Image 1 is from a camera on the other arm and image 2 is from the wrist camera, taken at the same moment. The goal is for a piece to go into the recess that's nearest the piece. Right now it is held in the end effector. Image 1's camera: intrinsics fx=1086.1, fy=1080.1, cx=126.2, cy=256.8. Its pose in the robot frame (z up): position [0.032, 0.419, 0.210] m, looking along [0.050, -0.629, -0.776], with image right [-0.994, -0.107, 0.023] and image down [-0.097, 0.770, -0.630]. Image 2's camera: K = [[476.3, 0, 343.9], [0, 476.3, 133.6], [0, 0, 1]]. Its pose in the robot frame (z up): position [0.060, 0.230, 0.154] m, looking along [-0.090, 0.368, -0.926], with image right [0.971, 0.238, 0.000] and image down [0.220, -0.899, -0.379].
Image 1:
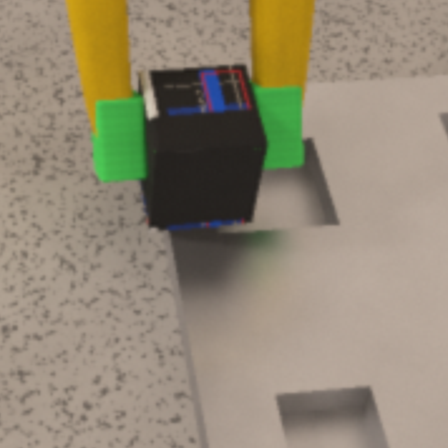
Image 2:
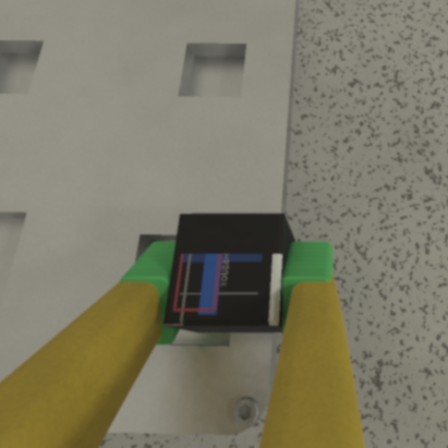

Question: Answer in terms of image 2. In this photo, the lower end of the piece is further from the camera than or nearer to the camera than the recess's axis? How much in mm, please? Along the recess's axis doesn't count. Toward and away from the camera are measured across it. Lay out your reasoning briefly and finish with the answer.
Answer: Image 2: leading end at [249, 285], recess at [182, 287]
Image 1: leading end at [191, 189], recess at [267, 183]
Let g be the gap along the axis, d the offset away from image 2's camera, and s the offset downward in image 2
s ≈ -6.3 mm
In image 2 it looks -17.6 mm out along the axis: 0.32 g + 0.95 d + 0.06 s = -17.6
In image 1 it looks -4.6 mm out along the axis: 0.69 g + 0.03 d + 0.72 s = -4.6
Solving: g = 0.7 mm, d = -18.4 mm
So: nearer, 18.4 mm
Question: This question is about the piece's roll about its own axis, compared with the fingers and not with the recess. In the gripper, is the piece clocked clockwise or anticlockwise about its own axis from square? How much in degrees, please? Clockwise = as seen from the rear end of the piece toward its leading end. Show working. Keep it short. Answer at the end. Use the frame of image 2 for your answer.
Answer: Across its leading end, its midline runs from [246, 329] to [253, 244]
Square in the fingers, that would run from [246, 329] to [253, 244]
So it's rolled about 0°
So: 0 degrees
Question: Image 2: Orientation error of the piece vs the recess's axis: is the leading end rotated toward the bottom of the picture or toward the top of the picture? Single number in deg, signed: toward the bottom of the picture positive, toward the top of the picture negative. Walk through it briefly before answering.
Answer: Leading end at [249, 285]
30 mm back along its center line: [226, 266]
If it were straight, that would be at [225, 274]
The difference has a component of 7.5 px toward the top of the picture
At about 4.63 px/mm, that's 7.5 / 4.63 = 1.6 mm
Its rear end leans asin(1.6 / 30) = 3° that way, so its leading end points toward the bottom of the picture
So: +3
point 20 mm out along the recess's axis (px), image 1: [277, 126]
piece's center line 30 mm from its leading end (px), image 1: [202, 106]
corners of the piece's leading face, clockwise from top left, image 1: [138, 158], [228, 151], [246, 222], [152, 231]
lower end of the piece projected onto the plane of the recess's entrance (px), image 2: [250, 285]
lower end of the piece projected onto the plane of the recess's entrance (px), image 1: [191, 192]
